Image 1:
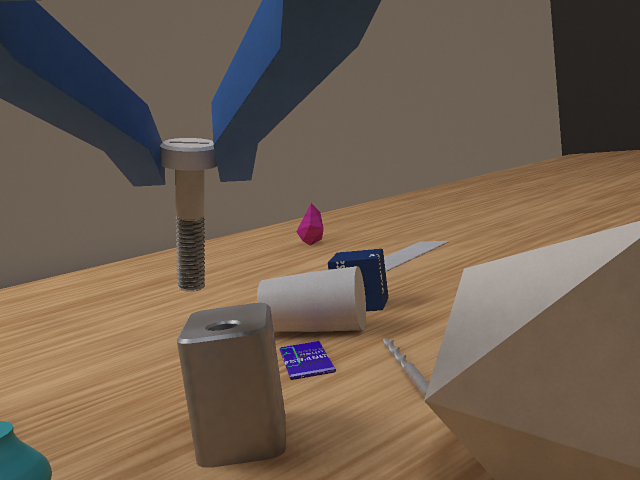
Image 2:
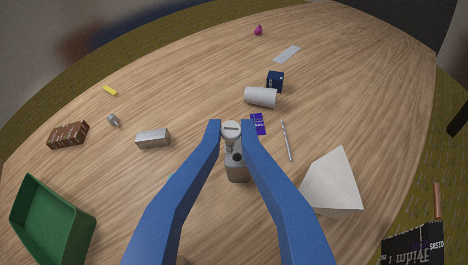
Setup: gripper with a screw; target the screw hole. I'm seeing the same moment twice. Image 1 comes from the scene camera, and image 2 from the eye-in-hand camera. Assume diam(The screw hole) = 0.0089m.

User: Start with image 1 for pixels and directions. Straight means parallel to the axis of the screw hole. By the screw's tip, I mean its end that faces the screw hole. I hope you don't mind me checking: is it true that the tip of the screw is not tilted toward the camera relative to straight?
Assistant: Yes
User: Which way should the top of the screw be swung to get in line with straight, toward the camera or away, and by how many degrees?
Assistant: Away from the camera, 11°
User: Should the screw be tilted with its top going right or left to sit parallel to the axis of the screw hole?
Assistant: left
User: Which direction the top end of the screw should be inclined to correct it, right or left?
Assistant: It should be inclined to the left.
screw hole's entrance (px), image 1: (222, 325)
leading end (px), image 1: (191, 286)
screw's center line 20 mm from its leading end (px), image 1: (190, 218)
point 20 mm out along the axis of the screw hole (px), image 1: (212, 257)
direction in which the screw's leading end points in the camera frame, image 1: [-0.04, 0.95, 0.31]
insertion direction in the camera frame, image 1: [0.13, 0.98, 0.15]
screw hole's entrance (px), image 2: (237, 156)
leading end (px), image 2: (228, 150)
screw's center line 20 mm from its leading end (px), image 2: (229, 141)
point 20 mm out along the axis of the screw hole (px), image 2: (235, 145)
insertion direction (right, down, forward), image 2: [0.08, 0.61, 0.79]
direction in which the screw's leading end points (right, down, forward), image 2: [-0.07, 0.46, 0.89]
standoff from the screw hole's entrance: 12.5 mm
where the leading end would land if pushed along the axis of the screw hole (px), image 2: (229, 157)
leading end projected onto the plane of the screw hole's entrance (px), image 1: (197, 329)
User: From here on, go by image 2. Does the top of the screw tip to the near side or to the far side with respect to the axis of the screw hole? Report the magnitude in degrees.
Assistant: 12° to the near side
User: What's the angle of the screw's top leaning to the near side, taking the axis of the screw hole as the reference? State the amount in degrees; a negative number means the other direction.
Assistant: 12
